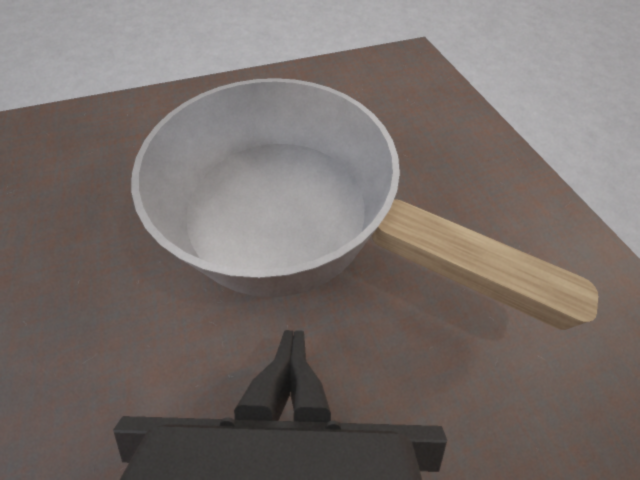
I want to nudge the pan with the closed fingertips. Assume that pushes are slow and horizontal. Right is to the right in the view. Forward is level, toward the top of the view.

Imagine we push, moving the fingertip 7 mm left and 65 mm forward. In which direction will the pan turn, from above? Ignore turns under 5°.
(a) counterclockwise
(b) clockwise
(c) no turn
c

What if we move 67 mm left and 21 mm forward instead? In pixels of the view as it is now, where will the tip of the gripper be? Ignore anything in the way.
(166, 305)

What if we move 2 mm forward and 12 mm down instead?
(295, 349)

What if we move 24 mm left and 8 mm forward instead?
(245, 332)

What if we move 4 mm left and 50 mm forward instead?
(290, 257)

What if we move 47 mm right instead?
(389, 349)
